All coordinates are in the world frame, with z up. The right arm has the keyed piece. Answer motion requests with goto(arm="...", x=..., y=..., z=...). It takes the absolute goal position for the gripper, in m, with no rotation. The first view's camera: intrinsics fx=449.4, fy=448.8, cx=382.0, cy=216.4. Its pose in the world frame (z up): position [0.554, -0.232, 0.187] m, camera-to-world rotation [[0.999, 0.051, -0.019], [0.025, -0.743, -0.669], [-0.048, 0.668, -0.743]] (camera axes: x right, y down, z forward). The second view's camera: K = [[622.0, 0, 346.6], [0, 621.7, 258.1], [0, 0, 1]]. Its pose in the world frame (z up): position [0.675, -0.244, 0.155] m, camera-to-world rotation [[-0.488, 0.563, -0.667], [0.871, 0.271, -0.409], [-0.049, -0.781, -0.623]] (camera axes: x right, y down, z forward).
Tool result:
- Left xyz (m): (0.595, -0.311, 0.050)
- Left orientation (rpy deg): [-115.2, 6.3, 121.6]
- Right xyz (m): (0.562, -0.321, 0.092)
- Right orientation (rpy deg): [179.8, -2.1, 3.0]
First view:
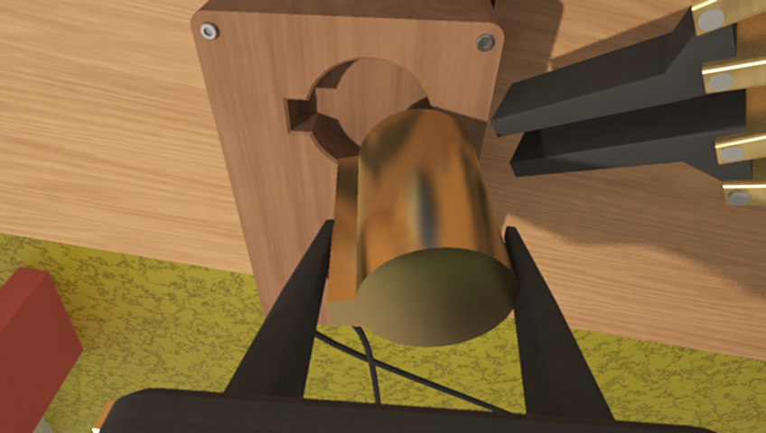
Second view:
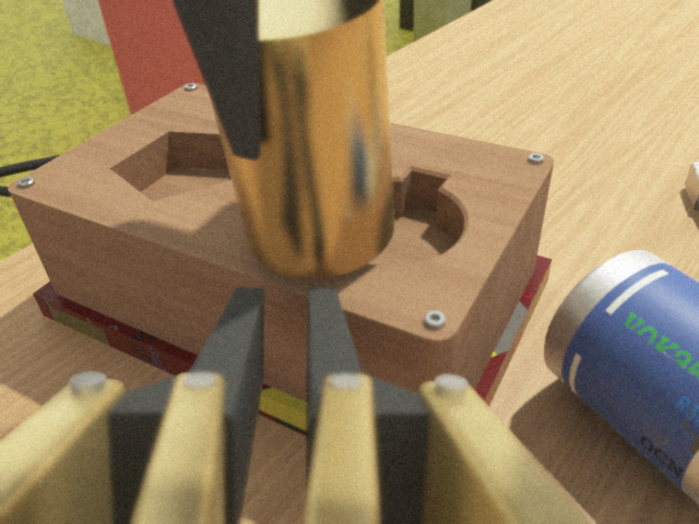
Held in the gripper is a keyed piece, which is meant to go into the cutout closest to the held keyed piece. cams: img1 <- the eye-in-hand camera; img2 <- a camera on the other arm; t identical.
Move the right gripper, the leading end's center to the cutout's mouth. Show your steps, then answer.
Now at (0.562, -0.321, 0.092)
Move by (-0.017, 0.013, -0.003)
x: 0.562 - 0.017 = 0.545
y: -0.321 + 0.013 = -0.308
z: 0.092 - 0.003 = 0.089
Final answer: goto(arm="right", x=0.545, y=-0.308, z=0.089)
